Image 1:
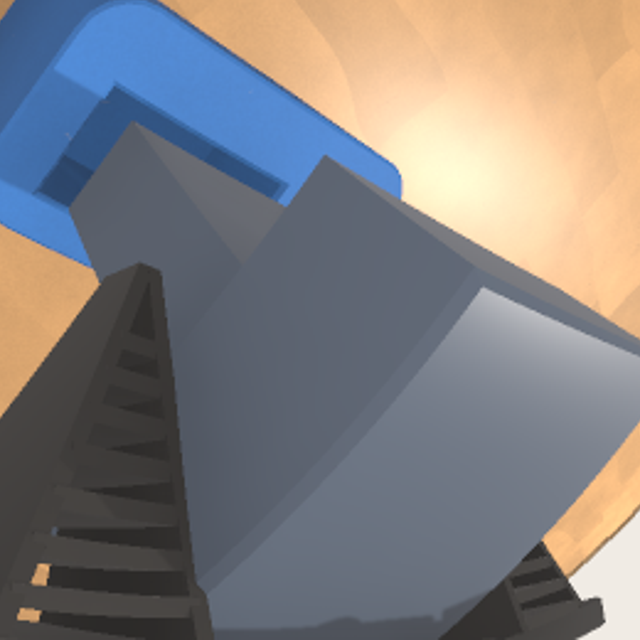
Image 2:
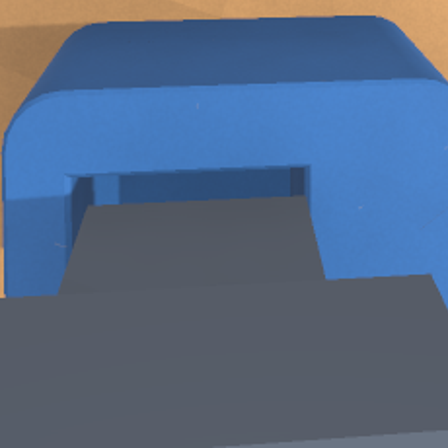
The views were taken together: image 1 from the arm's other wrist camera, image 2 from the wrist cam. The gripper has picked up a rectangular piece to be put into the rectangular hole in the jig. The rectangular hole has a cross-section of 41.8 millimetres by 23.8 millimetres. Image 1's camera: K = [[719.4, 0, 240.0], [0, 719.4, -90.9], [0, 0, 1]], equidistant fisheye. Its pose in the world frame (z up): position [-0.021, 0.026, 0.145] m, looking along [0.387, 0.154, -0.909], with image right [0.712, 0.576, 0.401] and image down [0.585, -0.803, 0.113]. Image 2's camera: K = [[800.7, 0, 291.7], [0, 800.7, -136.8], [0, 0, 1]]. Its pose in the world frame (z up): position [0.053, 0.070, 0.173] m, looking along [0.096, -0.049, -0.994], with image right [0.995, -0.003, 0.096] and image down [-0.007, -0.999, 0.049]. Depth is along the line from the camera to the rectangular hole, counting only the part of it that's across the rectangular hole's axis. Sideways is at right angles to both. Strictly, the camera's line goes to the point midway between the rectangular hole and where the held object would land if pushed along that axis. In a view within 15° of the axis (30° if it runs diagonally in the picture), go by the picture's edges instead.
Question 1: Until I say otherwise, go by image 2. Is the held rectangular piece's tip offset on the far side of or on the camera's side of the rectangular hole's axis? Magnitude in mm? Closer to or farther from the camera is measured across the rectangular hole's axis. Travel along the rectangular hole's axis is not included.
0 mm
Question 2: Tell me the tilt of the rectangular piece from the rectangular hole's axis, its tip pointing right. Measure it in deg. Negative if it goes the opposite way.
0
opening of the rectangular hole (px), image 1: [168, 192]
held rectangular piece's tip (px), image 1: [183, 210]
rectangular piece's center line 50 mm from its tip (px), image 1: [319, 385]
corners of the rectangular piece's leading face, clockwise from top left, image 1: [132, 120], [286, 206], [227, 284], [68, 209]
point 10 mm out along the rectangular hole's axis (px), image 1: [186, 218]
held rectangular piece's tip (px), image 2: [198, 255]
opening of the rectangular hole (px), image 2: [189, 239]
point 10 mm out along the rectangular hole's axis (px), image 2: [188, 270]
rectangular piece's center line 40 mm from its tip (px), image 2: [190, 426]
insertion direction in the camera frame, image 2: [-0.10, -0.05, 0.99]
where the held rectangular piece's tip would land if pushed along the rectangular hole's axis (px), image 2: [199, 240]
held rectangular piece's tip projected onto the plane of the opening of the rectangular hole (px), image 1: [174, 197]
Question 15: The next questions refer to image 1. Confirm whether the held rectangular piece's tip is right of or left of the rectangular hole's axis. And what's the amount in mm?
0 mm
